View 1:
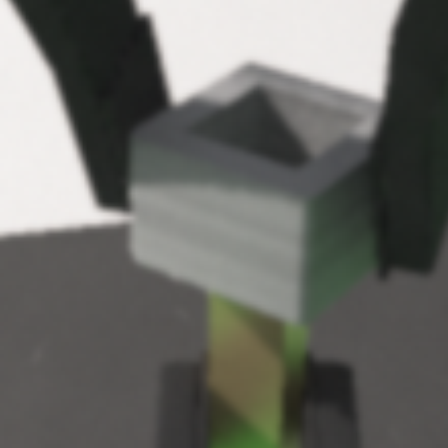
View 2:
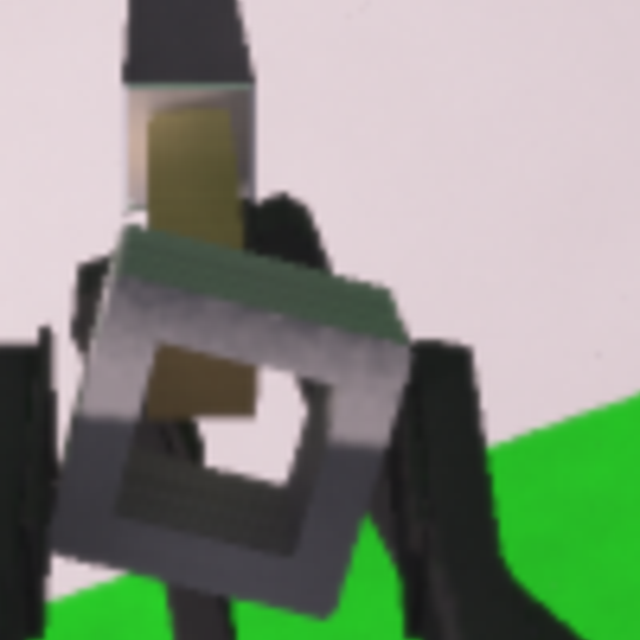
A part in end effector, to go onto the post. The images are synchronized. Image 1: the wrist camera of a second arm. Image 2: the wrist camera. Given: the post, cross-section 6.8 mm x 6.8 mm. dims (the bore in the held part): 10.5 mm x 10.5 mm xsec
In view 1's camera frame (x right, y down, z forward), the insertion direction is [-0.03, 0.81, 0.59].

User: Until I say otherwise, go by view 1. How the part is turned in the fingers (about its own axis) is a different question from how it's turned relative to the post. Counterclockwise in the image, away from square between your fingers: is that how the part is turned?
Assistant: No
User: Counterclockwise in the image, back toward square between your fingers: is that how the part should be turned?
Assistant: Yes
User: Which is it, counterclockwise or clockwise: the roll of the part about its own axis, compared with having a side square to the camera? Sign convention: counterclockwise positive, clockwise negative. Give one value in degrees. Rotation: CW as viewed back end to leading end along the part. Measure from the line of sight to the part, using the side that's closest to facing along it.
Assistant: -33
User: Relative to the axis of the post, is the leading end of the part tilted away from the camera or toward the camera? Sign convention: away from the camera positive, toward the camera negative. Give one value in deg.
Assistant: 0
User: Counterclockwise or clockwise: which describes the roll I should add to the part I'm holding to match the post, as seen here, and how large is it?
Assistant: Counterclockwise, 15°.
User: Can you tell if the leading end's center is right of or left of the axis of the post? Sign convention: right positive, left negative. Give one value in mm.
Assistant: 1
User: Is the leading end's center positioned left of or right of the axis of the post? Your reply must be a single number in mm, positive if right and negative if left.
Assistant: 1
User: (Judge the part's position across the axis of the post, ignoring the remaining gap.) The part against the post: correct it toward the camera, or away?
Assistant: away
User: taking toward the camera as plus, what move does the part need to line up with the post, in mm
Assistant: -2 mm
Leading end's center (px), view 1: (273, 248)
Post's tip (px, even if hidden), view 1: (262, 241)
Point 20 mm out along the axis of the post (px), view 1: (272, 16)
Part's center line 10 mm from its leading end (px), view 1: (276, 140)
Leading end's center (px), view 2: (223, 385)
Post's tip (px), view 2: (201, 365)
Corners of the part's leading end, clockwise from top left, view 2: (121, 219), (397, 288), (321, 544), (54, 479)
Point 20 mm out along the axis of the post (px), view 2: (208, 486)
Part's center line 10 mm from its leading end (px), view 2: (226, 442)
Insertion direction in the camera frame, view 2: [-0.01, -0.28, 0.96]
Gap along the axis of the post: 0 mm
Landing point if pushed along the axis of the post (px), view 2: (223, 383)
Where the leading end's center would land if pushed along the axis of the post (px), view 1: (273, 251)
